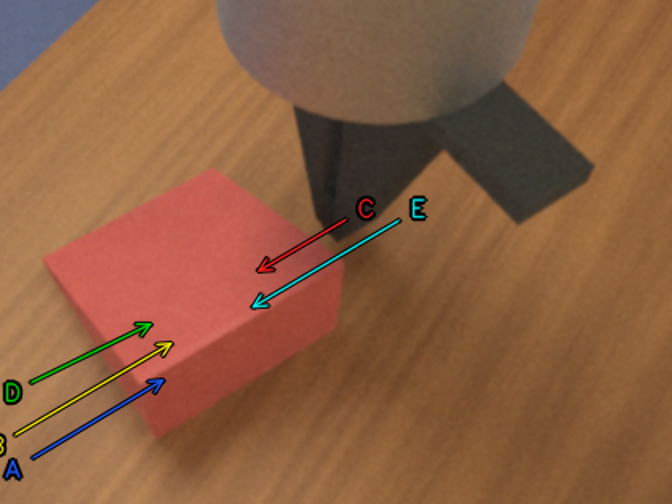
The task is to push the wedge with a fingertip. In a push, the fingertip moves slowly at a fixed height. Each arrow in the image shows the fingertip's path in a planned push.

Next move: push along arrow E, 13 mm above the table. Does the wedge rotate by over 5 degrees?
Yes
